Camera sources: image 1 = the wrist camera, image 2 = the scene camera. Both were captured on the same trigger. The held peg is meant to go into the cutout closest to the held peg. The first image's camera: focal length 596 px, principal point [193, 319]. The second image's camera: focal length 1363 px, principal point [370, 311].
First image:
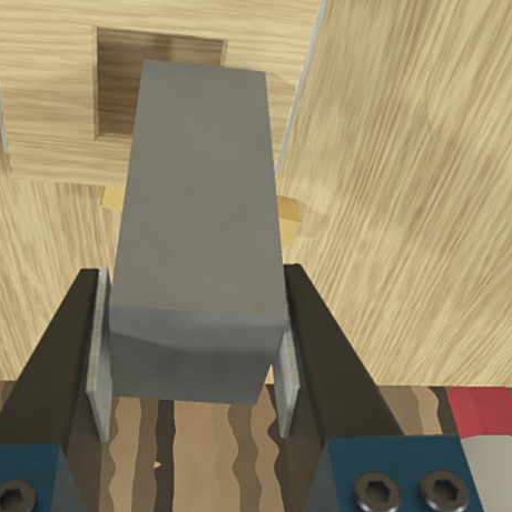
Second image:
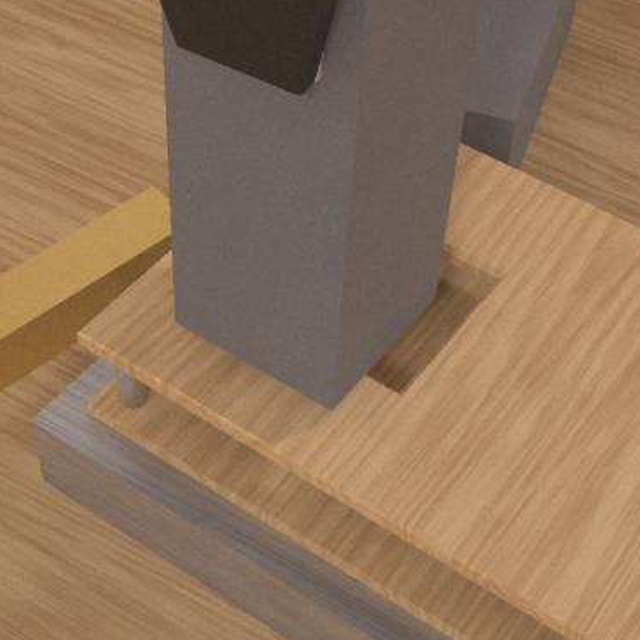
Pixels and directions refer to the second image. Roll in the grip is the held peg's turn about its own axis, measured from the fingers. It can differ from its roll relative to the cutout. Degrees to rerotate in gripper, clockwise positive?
-6.5°
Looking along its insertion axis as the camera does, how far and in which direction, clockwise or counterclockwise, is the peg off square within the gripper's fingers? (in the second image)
It's 6.5° clockwise off square in the fingers.
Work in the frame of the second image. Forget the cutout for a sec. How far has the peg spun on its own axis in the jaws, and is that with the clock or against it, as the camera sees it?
6.5 degrees with the clock
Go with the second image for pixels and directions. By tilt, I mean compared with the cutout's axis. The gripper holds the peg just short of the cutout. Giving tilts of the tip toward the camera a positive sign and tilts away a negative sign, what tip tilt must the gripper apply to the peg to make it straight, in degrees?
-1.7°
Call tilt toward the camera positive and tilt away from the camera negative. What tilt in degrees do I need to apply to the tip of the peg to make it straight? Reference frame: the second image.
-1.7°
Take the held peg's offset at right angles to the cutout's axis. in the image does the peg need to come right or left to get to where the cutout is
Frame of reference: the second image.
right
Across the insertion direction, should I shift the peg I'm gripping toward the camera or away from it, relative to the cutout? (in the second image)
I should shift it away from the camera.
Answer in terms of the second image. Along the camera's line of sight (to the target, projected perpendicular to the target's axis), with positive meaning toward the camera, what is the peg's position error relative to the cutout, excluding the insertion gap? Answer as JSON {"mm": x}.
{"mm": 7.1}
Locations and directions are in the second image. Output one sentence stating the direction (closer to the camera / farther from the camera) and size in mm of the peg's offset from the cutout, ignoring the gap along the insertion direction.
The peg is 7.1 mm closer to the camera.
